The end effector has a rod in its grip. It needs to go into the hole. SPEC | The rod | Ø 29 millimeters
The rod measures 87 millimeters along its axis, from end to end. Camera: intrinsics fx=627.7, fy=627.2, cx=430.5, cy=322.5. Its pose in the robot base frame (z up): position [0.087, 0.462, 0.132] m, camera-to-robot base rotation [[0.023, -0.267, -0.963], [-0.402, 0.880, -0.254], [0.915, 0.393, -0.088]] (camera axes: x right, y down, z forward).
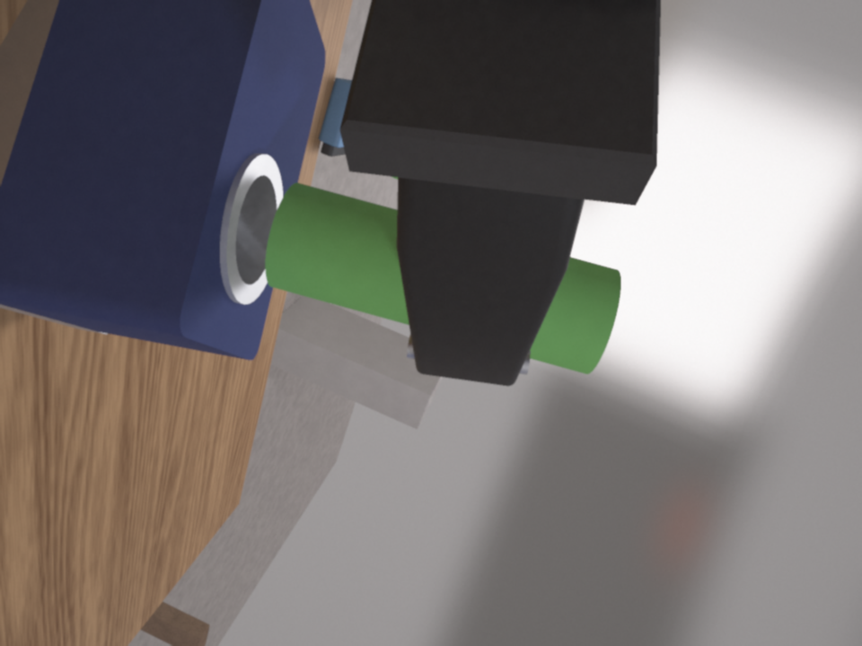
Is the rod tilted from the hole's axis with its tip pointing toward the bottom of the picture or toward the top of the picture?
Up
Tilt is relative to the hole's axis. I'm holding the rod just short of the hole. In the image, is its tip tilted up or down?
Up
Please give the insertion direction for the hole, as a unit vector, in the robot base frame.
[-0.03, 0.22, -0.97]
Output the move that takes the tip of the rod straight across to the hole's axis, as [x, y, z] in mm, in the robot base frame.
[-0.1, 0.0, 0.0]
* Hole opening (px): (257, 230)
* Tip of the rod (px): (286, 235)
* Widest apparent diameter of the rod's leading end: 107 px
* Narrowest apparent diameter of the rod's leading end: 31 px
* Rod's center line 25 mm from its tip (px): (375, 260)
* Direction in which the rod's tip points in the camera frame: [-0.96, -0.27, 0.03]
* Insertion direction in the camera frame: [-0.98, -0.18, 0.05]
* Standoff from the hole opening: 7.9 mm
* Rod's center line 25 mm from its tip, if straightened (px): (376, 251)
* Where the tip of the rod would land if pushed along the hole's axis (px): (257, 230)
